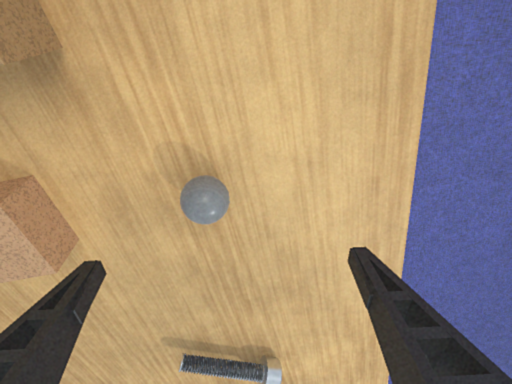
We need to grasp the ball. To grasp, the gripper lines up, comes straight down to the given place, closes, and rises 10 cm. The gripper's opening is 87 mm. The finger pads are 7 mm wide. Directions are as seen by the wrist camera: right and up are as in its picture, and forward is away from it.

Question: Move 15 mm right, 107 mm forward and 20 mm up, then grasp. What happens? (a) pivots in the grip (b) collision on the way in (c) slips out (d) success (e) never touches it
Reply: b

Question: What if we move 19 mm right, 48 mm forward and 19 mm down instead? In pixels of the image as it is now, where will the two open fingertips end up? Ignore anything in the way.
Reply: (188, 279) and (355, 271)

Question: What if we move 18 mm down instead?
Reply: (103, 316) and (348, 303)
